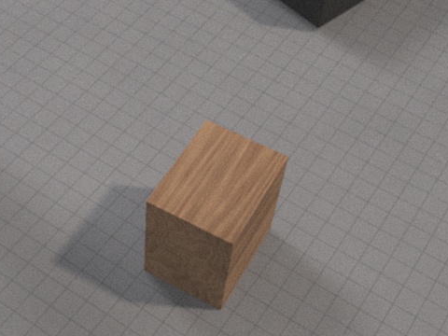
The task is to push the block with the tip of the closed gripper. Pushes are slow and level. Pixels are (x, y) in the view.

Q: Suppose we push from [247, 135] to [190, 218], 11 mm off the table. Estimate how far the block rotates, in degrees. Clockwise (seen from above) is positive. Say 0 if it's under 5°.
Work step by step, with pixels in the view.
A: In the view, it goes mostly down.
The center of mass is at [213, 215]. Projected to the push's height, it's at [211, 233].
The push's line passes left of the center of mass.
Pushing down, left of the center of mass, turns it counterclockwise.
Answer: -26
